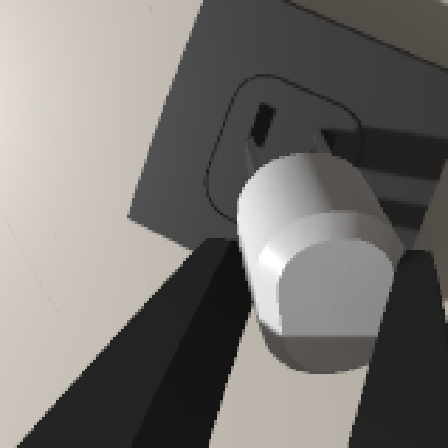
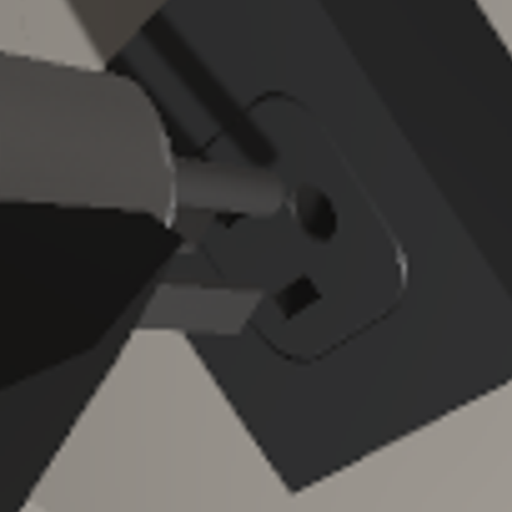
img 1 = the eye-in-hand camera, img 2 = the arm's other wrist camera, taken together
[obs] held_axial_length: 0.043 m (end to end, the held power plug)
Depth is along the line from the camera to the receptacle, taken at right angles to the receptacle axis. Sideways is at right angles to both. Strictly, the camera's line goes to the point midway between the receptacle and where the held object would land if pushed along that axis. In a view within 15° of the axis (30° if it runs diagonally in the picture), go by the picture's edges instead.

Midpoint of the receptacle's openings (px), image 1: [282, 162]
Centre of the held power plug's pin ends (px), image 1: [285, 174]
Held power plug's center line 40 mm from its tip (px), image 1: [332, 295]
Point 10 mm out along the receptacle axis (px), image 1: [270, 170]
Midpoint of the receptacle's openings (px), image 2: [285, 233]
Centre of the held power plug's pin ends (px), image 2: [247, 234]
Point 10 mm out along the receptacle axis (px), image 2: [226, 270]
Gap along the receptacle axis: 5.4 mm
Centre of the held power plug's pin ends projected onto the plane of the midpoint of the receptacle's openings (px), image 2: [279, 215]
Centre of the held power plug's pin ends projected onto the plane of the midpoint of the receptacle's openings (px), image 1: [291, 170]

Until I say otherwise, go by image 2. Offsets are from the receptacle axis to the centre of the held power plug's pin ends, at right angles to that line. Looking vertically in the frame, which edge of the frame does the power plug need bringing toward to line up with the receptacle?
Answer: The bottom edge

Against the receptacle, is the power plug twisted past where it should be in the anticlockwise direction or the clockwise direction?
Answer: anticlockwise

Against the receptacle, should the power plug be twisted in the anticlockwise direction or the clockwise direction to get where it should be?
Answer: clockwise
